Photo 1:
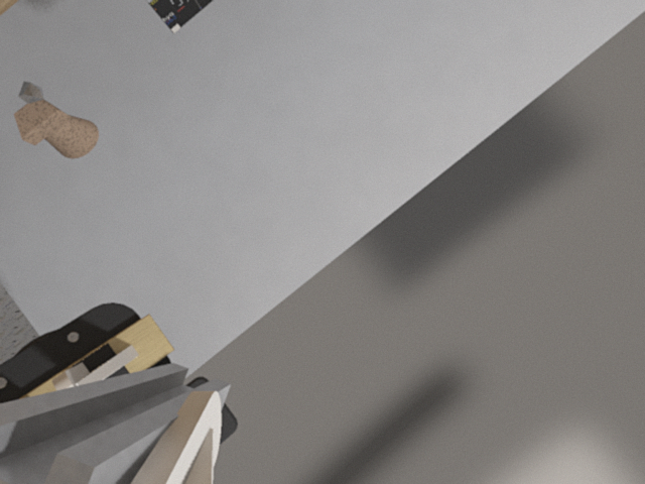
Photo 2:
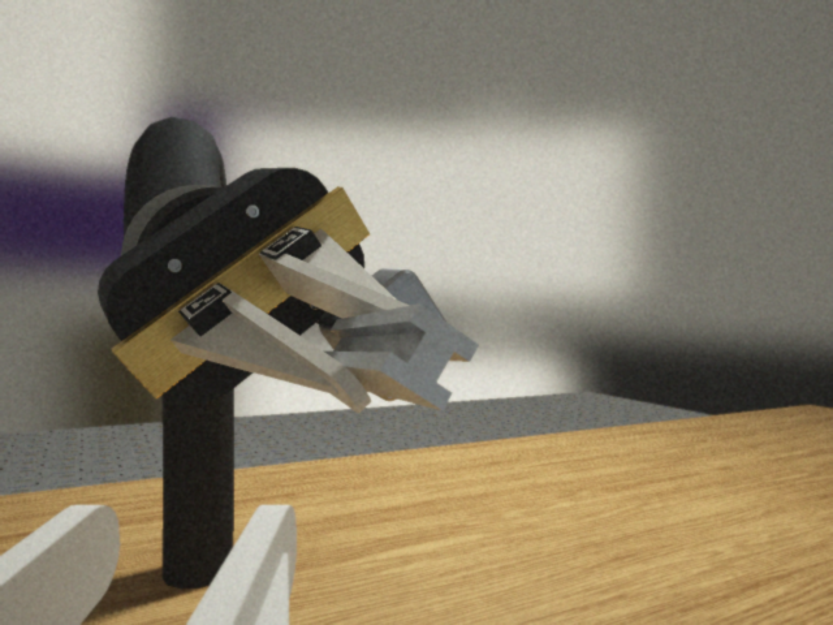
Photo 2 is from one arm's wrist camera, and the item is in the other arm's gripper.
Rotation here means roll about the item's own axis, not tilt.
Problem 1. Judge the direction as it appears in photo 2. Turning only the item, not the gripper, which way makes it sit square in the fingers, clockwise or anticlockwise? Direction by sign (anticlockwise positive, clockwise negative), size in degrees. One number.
-19
